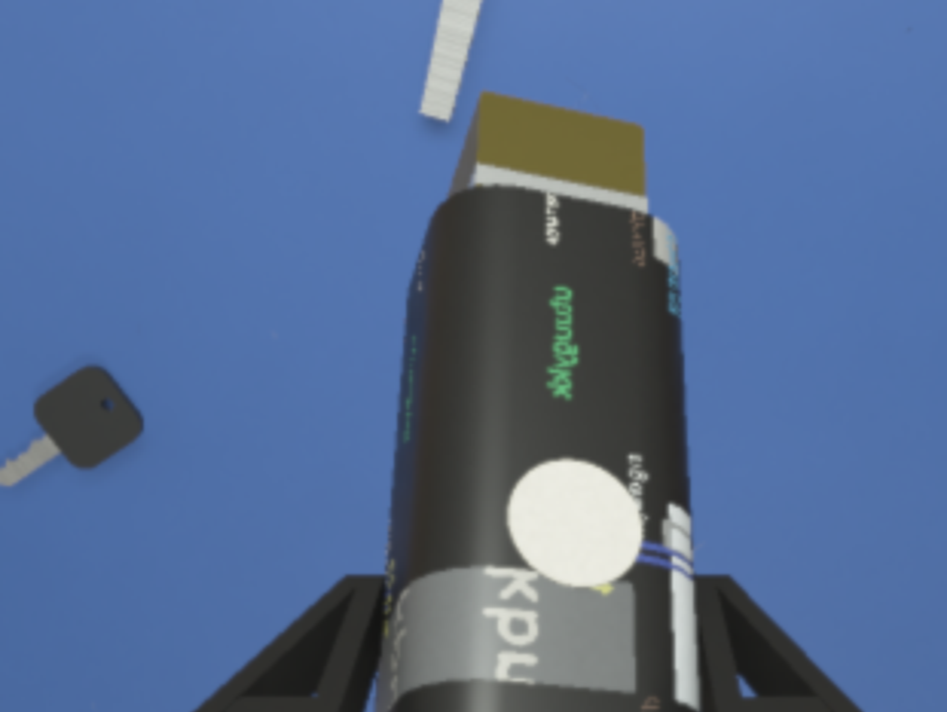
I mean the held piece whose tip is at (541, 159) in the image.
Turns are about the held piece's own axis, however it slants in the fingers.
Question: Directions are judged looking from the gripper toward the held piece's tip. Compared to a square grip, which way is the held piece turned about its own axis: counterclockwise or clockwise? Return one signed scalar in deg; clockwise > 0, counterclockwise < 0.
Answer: 17
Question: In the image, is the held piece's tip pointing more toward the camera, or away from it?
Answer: away
